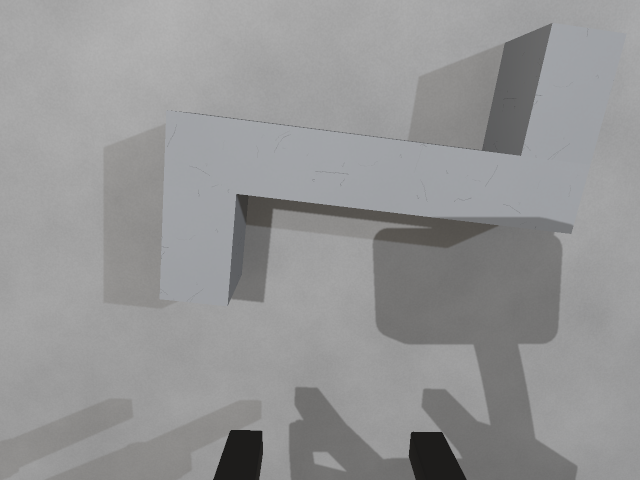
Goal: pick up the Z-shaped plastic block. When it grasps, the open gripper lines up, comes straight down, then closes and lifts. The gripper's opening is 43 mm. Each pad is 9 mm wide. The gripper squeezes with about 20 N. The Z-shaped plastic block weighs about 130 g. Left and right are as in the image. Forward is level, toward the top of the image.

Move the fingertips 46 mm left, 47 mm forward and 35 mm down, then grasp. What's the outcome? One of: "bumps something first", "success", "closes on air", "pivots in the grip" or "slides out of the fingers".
success

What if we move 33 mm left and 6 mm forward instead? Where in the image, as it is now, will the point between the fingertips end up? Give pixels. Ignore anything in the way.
[222, 429]
